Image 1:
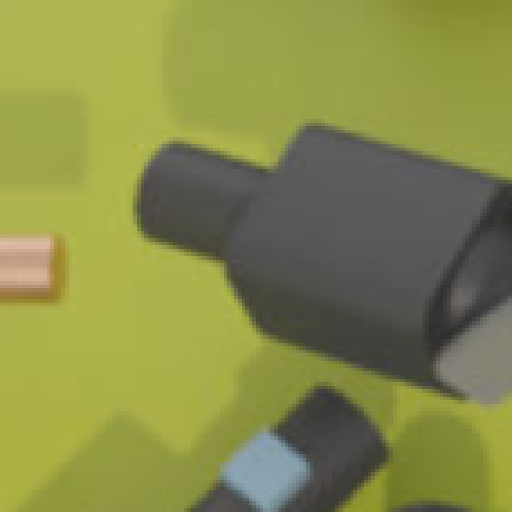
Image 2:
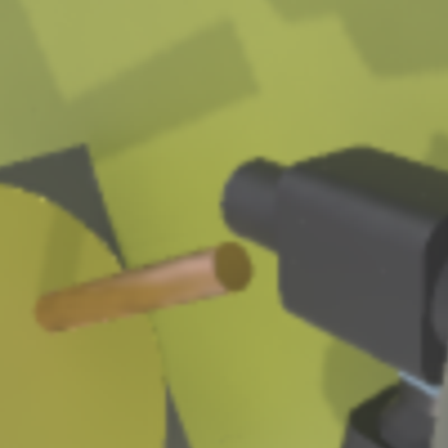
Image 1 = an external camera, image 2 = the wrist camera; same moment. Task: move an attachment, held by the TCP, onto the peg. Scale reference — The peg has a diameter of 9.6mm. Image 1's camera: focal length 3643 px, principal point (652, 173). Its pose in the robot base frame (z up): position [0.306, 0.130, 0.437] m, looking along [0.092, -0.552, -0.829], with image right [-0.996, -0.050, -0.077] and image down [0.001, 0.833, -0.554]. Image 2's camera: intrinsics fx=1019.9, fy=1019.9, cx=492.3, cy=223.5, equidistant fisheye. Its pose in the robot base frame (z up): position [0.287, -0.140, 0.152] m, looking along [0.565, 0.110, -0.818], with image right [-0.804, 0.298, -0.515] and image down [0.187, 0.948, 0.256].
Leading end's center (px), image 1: (165, 190)
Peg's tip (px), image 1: (58, 269)
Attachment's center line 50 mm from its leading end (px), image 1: (473, 286)
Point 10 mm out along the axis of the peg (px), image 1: (131, 269)
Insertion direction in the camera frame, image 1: [-1.00, 0.00, 0.09]
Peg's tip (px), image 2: (233, 266)
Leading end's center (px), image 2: (253, 197)
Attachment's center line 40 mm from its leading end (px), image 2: (415, 265)
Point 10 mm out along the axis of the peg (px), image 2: (268, 257)
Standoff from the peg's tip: 13.8 mm
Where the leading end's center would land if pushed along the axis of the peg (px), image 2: (204, 213)
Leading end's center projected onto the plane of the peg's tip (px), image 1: (66, 191)
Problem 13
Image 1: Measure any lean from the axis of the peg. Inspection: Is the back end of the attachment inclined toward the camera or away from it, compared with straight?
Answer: The back end is inclined 22° toward the camera.
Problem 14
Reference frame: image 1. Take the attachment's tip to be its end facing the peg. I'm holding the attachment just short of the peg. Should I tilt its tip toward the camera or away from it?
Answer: Toward the camera.
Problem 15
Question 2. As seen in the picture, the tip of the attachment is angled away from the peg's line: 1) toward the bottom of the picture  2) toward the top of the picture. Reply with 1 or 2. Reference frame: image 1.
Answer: 2
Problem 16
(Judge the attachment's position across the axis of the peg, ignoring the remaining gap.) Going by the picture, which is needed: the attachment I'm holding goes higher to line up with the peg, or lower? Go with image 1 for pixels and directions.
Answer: lower
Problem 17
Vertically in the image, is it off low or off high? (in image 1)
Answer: High
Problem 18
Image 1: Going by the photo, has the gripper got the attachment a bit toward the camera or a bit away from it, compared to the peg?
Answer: A bit away from the camera, 4.0 mm.
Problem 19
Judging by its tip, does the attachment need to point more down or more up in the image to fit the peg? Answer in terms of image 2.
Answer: down
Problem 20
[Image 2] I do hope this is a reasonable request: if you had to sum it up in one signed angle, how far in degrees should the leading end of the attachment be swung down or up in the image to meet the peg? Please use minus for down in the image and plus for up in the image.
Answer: -25°
